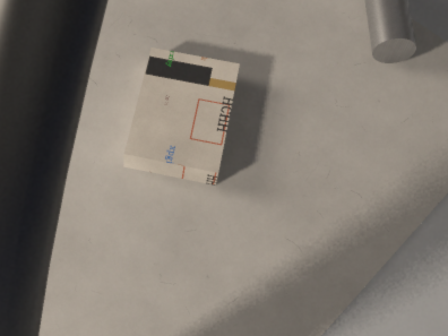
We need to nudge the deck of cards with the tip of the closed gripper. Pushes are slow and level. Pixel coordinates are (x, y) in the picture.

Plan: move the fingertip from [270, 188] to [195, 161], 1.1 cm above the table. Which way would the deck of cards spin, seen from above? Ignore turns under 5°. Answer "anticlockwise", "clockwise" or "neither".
clockwise
